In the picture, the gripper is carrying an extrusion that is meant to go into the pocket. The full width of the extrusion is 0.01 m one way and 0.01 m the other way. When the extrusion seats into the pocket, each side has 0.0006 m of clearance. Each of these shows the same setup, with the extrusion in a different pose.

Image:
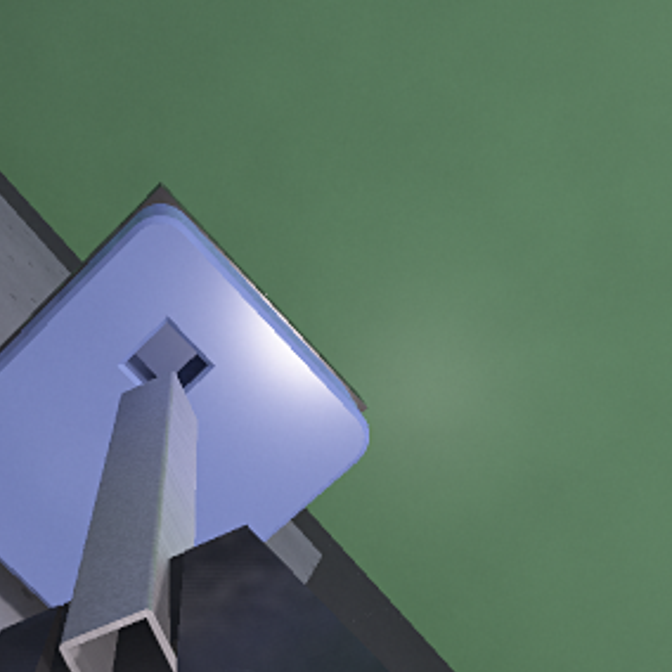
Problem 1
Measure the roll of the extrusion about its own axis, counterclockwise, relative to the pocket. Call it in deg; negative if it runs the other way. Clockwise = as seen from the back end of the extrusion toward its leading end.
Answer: -19

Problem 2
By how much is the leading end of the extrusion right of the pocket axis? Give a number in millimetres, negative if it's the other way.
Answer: -1.1

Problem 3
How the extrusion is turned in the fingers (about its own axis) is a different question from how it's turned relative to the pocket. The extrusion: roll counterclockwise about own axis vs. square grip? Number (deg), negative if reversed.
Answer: 0

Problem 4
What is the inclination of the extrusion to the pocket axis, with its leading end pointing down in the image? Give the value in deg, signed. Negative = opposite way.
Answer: -2

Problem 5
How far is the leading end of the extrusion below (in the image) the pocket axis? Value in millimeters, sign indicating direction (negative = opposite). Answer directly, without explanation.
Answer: +2.0
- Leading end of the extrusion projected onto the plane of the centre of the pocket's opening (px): (159, 376)

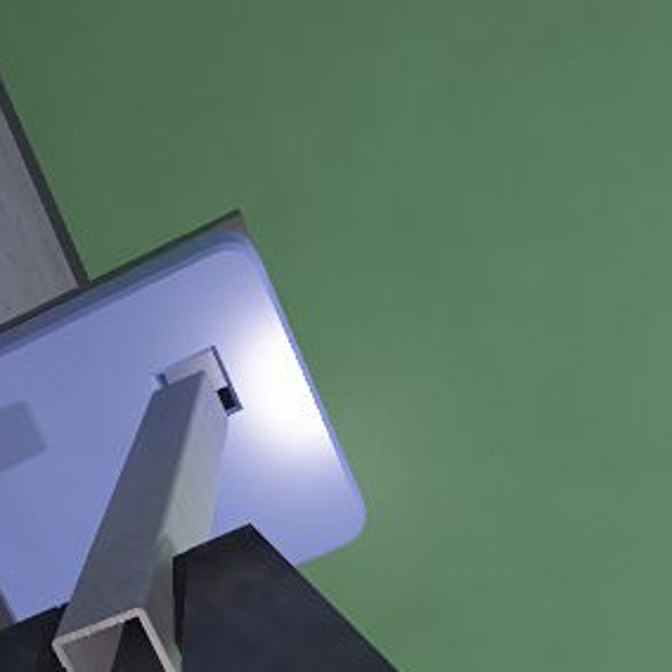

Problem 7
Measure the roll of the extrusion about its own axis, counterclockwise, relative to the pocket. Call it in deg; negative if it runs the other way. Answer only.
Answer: 0

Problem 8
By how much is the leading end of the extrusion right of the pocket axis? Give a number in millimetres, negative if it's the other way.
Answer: -1.3

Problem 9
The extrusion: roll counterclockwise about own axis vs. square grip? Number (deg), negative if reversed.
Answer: 0

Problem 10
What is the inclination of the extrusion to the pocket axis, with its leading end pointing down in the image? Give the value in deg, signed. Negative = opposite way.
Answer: -2

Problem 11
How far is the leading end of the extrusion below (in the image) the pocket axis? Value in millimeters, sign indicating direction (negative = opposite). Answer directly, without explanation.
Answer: -1.4
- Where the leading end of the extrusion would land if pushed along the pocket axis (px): (188, 384)

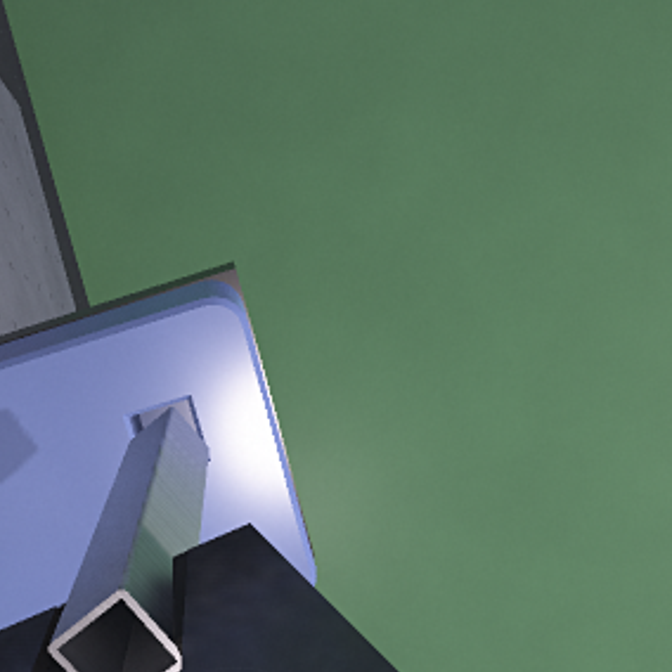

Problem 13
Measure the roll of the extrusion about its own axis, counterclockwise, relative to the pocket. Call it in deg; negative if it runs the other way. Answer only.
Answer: +24

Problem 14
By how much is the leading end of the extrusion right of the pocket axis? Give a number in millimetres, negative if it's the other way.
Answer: +0.7

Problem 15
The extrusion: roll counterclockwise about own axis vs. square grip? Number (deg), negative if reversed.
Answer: +16

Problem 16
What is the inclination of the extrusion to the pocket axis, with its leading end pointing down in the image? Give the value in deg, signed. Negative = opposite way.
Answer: +2

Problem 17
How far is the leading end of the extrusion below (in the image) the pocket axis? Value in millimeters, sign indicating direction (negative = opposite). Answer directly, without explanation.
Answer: -2.8
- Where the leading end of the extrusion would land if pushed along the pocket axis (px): (170, 423)

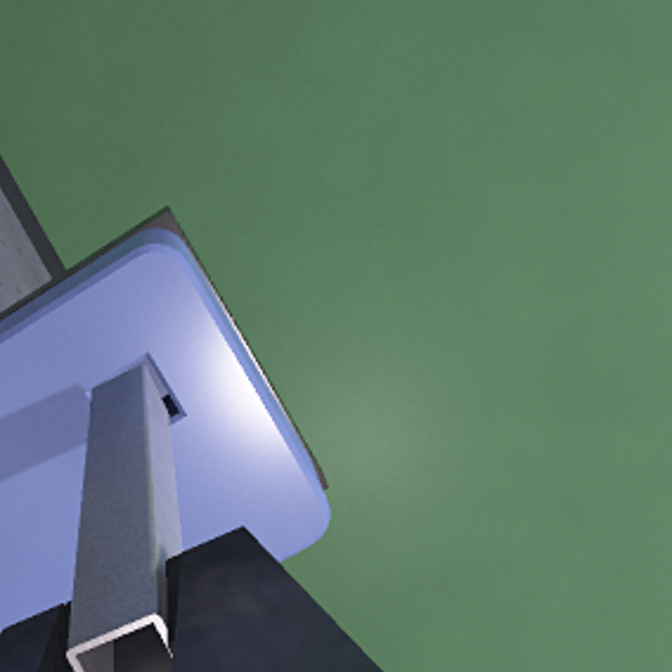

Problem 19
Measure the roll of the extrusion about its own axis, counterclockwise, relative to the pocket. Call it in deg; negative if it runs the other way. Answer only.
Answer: -6

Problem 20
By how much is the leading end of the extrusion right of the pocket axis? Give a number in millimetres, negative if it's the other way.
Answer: -0.8

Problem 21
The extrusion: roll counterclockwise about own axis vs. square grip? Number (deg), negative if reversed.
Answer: 0

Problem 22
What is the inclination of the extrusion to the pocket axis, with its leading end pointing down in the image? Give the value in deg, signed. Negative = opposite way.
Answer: -3

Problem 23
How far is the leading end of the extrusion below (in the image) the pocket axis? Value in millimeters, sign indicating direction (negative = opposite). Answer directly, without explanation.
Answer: -1.7
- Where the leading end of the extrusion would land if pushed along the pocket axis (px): (131, 393)

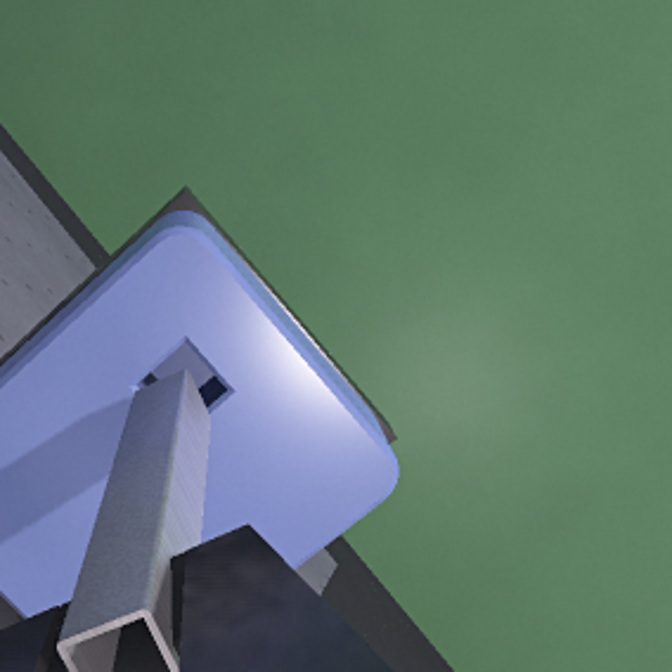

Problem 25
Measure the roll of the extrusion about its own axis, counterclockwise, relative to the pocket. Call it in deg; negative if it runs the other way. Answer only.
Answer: -17

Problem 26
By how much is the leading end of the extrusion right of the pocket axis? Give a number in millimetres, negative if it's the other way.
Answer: -1.4

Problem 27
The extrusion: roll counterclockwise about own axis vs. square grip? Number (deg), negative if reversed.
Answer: 0

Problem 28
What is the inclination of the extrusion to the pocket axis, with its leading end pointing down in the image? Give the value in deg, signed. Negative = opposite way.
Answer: -1

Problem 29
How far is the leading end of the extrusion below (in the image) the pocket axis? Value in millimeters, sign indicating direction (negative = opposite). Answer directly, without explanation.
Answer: +1.5
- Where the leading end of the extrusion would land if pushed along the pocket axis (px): (173, 397)

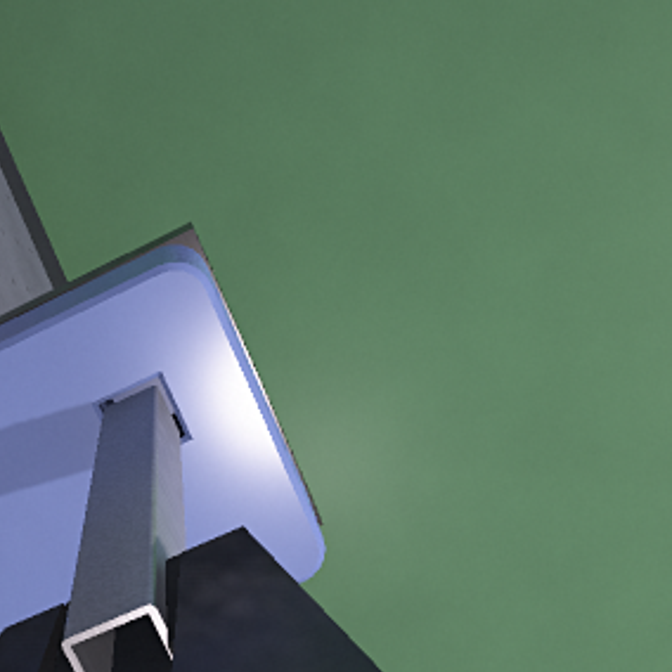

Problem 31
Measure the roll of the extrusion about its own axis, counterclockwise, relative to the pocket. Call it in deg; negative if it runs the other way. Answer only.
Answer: 0

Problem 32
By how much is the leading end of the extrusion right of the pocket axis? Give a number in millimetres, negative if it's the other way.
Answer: 0.0

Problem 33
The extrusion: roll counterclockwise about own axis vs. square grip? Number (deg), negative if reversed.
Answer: 0

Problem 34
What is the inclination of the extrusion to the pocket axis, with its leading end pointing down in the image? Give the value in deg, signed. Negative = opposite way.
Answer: 0

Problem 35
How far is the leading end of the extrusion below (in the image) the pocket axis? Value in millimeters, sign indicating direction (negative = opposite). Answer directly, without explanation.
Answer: 0.0
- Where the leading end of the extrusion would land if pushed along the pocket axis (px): (142, 421)

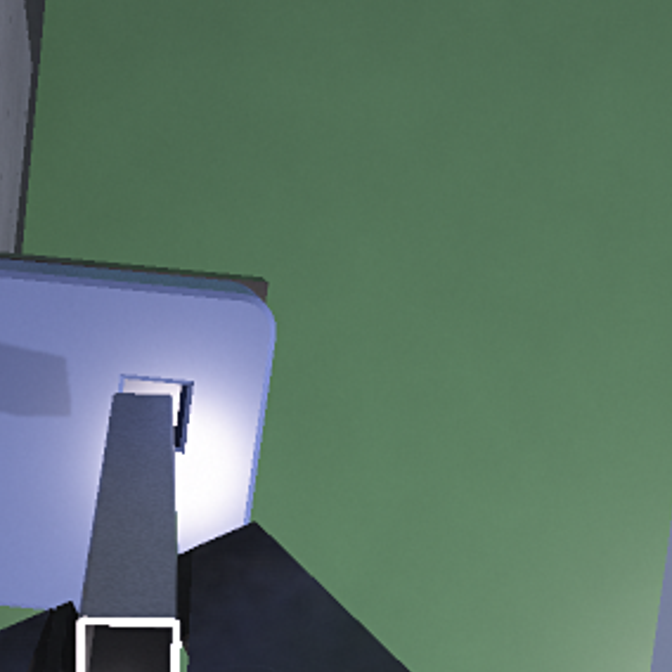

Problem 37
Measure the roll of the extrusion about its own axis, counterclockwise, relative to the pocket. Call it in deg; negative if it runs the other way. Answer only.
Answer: +5

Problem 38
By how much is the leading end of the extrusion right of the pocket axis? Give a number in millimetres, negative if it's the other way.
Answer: -2.0

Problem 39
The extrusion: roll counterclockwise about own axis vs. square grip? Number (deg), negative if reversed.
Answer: -26

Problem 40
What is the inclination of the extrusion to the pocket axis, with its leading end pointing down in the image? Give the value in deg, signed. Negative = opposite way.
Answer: -3

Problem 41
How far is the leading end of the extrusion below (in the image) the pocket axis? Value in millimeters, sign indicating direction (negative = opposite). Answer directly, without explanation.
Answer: -0.4
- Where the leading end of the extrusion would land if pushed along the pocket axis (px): (141, 411)

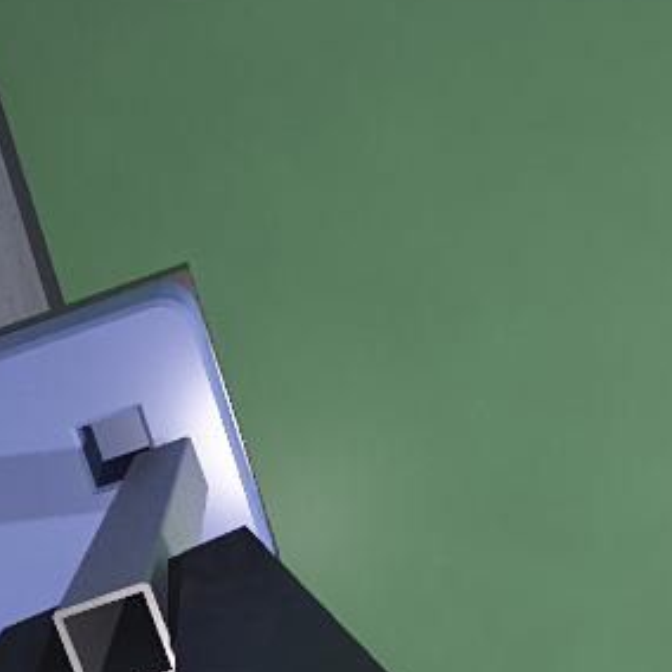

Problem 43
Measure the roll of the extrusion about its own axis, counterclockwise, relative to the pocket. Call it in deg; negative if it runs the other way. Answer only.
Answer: +2

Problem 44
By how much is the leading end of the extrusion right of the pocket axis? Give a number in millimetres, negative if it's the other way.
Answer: +9.5

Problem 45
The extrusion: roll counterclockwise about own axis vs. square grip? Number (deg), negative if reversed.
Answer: -4

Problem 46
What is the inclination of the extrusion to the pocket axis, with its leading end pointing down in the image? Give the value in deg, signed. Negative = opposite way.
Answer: +5

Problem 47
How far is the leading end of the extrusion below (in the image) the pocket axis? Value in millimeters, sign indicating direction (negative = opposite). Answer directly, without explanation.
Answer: +3.1
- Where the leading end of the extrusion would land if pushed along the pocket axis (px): (171, 468)
